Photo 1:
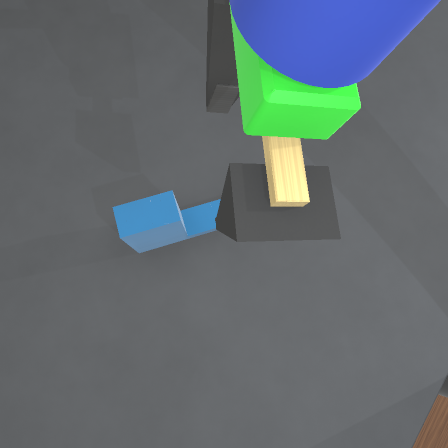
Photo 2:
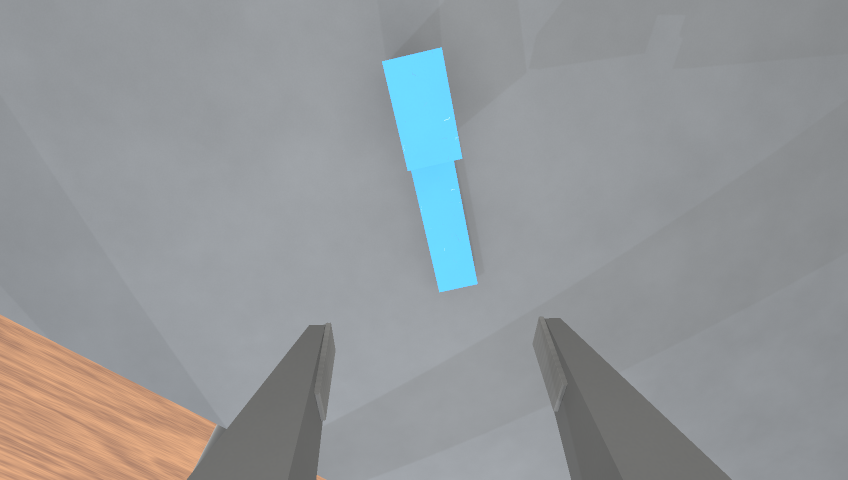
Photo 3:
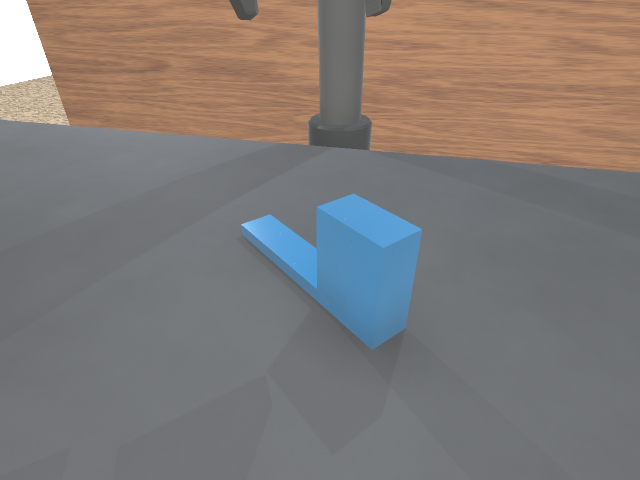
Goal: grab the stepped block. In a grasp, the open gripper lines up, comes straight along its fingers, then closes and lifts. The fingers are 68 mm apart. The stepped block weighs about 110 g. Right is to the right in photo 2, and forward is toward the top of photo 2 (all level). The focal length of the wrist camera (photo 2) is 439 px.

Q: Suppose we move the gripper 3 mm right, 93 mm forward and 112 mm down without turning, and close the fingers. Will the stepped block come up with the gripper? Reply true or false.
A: true

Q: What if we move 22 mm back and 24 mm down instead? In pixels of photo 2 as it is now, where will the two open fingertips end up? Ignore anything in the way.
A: (346, 348) and (513, 343)

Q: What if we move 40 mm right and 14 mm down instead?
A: (447, 311) and (628, 306)
